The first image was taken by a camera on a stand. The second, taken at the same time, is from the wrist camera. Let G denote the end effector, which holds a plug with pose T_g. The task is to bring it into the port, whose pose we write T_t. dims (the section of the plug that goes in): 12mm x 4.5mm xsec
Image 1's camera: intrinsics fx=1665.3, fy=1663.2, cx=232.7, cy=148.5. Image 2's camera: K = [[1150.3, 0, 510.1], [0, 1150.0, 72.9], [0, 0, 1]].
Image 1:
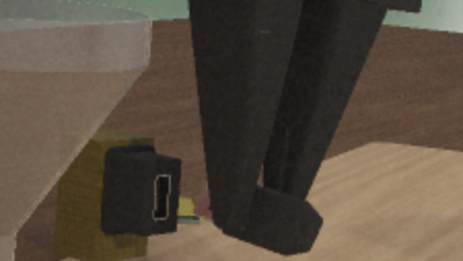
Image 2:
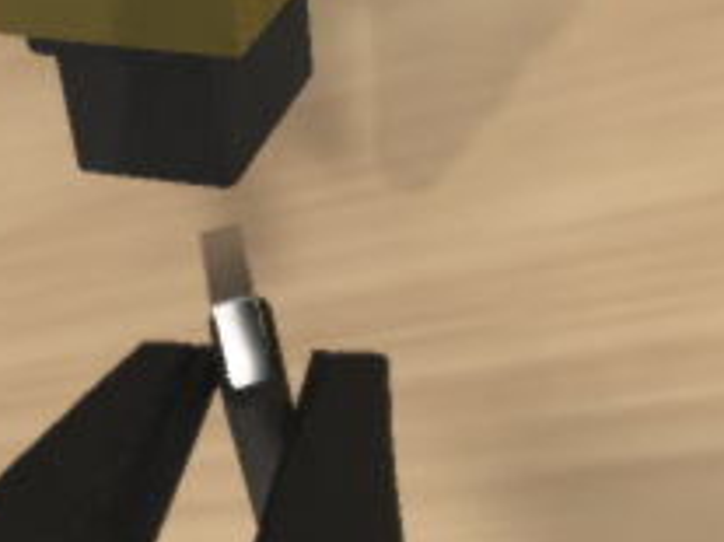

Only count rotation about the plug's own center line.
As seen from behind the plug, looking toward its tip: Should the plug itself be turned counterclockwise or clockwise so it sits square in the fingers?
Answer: Counterclockwise

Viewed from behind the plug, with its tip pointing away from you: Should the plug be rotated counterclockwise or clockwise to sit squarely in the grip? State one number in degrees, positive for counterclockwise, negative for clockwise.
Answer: 22
